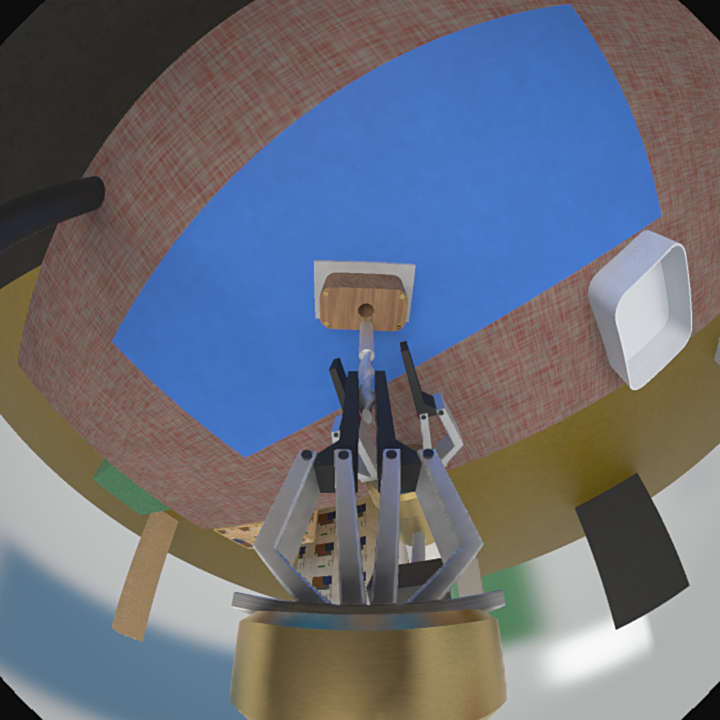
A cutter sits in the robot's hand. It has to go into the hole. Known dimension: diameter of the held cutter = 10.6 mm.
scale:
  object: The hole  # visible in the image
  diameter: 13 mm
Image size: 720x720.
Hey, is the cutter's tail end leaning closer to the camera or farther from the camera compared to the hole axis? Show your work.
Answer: If it were straight, the cutter would be seen about 28° from end-on
It's seen about 25° from end-on
Its tail end leans 28 - 25 = 3° closer to the camera, so its leading end points farther from the camera
Answer: closer
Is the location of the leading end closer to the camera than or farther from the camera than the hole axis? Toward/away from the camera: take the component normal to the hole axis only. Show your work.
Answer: Leading end at (366, 326), hole at (366, 310)
Gap along the axis ≈ 6.9 mm
Pushed straight in, it lands at (366, 322)
Its miss has a component of 11.6 px farther from the camera
Scale that way ≈ 1.08 px/mm
Offset = 11.6 / 1.08 = 10.7 mm
Answer: farther
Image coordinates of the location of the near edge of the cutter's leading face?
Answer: (366, 321)
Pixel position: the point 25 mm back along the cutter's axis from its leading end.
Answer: (366, 340)
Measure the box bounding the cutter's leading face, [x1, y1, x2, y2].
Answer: [361, 321, 371, 330]
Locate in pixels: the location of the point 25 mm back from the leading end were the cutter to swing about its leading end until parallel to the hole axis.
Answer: (366, 341)
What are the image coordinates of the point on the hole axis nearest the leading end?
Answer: (366, 314)
